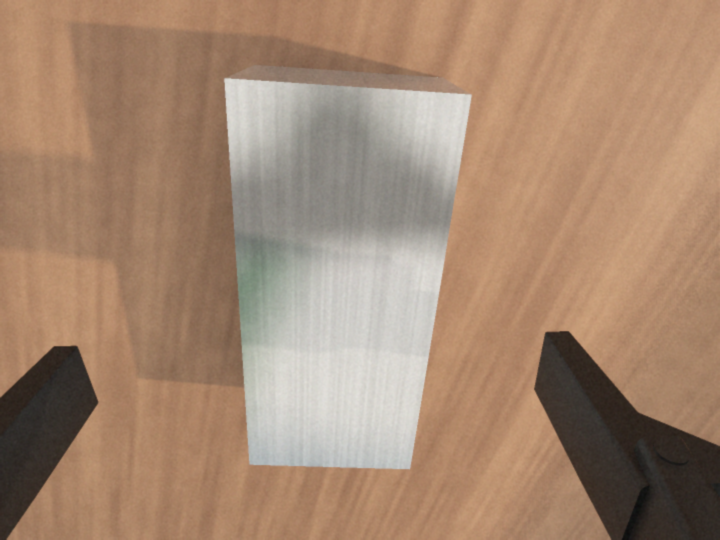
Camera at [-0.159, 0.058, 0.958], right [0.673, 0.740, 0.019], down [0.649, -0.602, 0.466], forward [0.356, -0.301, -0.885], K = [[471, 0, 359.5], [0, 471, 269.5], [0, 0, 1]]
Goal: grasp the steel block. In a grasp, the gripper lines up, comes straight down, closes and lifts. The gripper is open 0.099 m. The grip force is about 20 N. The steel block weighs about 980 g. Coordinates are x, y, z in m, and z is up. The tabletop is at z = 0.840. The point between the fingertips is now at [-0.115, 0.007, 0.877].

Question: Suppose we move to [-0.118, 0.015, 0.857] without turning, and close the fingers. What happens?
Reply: It's held firmly, and lifts cleanly.
